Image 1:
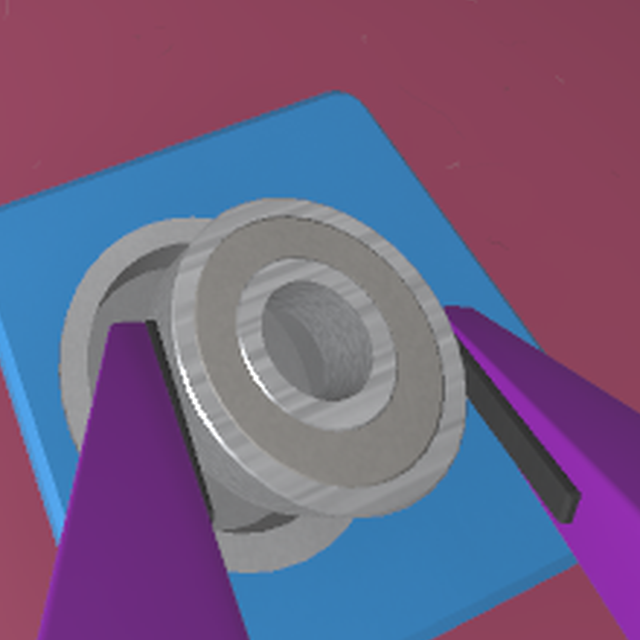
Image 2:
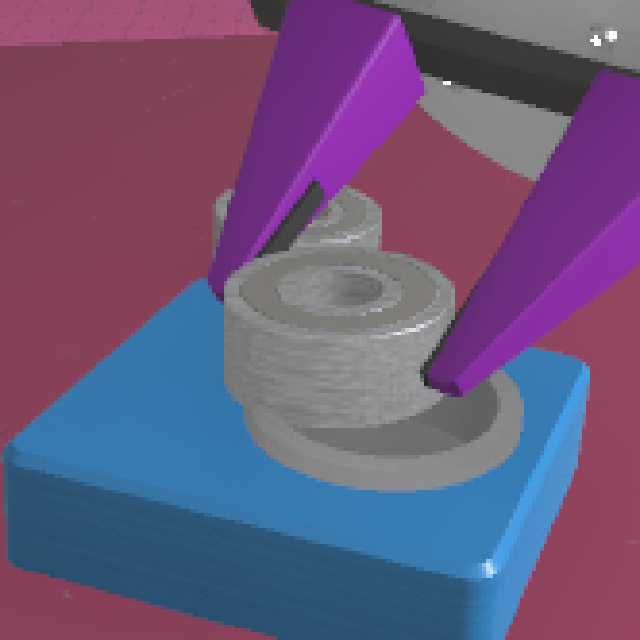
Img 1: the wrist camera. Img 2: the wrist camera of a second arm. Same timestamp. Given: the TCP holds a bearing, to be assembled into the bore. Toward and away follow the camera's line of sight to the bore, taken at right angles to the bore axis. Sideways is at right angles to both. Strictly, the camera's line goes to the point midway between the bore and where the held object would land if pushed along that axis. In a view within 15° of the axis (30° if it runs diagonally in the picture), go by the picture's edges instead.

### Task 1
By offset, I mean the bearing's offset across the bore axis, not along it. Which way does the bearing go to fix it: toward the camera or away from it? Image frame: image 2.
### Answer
Toward the camera, 4 mm.
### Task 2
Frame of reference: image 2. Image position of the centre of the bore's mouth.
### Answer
[385, 394]
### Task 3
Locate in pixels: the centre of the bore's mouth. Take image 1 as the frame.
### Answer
[215, 372]
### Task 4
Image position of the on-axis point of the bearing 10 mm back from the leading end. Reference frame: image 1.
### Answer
[303, 344]
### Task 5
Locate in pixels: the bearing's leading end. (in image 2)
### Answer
[338, 373]
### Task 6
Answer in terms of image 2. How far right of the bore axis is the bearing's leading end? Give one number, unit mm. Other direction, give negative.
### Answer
-7
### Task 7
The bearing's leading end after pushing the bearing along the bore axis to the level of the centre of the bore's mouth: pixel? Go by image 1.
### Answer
[272, 359]
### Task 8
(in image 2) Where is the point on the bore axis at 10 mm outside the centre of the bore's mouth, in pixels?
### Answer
[390, 336]
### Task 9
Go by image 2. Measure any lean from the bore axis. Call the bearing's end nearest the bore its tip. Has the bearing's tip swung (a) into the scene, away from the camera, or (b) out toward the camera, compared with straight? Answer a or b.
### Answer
b
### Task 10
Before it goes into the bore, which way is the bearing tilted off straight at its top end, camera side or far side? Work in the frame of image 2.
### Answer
Far side
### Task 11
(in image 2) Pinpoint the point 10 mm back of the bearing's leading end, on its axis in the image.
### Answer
[339, 313]
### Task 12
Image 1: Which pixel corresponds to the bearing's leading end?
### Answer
[274, 358]
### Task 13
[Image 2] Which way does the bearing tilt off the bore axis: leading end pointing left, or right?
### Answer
Right
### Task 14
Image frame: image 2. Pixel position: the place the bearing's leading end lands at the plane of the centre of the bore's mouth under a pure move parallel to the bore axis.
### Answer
[338, 380]
